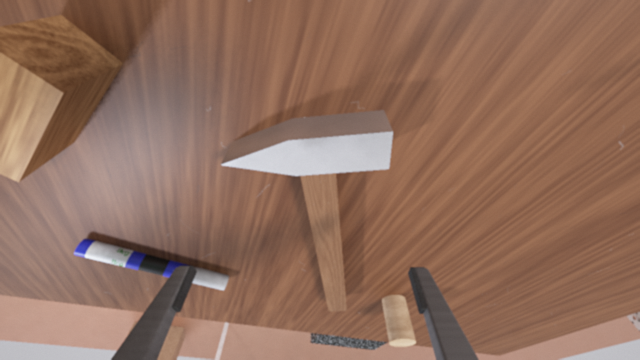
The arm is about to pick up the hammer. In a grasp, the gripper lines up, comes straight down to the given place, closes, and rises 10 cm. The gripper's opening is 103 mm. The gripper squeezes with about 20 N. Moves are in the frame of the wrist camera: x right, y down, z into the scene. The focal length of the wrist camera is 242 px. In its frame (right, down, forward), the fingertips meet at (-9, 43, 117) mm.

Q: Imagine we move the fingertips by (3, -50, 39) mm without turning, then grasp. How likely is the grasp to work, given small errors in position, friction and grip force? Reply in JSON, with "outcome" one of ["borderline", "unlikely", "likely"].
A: {"outcome": "likely"}
